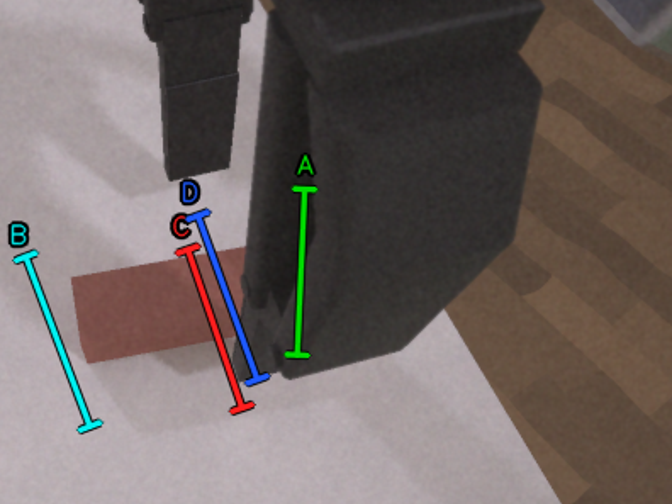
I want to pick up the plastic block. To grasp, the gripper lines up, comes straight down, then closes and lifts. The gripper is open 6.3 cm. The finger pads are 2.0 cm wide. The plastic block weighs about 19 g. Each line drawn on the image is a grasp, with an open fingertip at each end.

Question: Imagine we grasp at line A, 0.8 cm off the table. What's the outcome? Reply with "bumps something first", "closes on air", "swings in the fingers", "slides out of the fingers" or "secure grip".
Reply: slides out of the fingers
